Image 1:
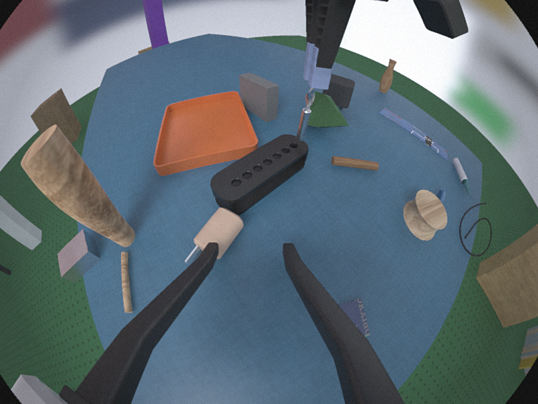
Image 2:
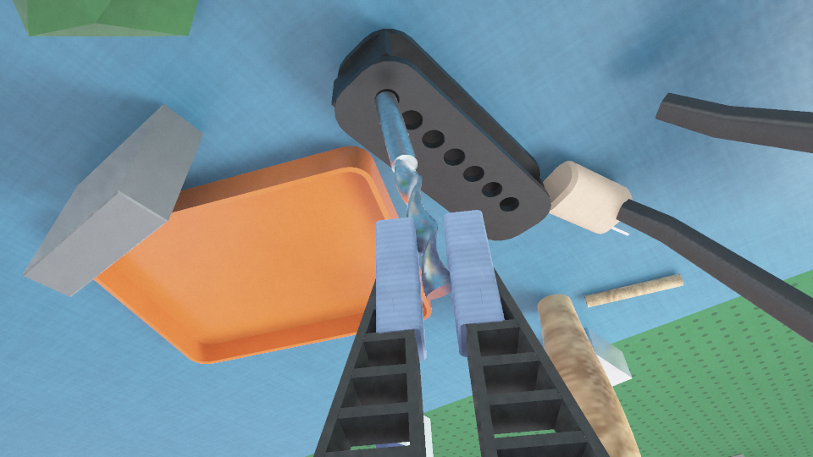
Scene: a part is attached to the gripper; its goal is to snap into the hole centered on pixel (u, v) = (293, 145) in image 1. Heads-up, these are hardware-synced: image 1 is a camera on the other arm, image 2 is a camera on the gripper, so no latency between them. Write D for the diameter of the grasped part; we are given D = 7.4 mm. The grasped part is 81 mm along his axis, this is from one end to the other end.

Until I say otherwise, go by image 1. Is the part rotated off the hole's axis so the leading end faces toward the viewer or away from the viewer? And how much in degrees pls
Away, 7°
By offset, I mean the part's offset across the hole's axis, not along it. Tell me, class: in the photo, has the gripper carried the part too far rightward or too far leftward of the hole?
It has carried it too far rightward.
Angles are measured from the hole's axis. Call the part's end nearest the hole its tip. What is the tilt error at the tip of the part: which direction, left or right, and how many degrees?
Left, 3°
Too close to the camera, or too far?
Too far.
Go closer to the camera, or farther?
Closer.
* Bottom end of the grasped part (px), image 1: (299, 139)
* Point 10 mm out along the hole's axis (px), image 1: (295, 137)
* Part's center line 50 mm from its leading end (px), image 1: (310, 97)
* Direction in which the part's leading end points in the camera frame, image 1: [-0.04, 0.44, 0.90]
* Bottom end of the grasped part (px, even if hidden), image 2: (385, 100)
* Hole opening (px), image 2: (387, 100)
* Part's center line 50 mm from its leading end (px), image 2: (414, 197)
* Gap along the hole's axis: 8 mm
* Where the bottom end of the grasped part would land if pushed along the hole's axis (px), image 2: (385, 88)
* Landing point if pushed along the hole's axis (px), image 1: (298, 145)
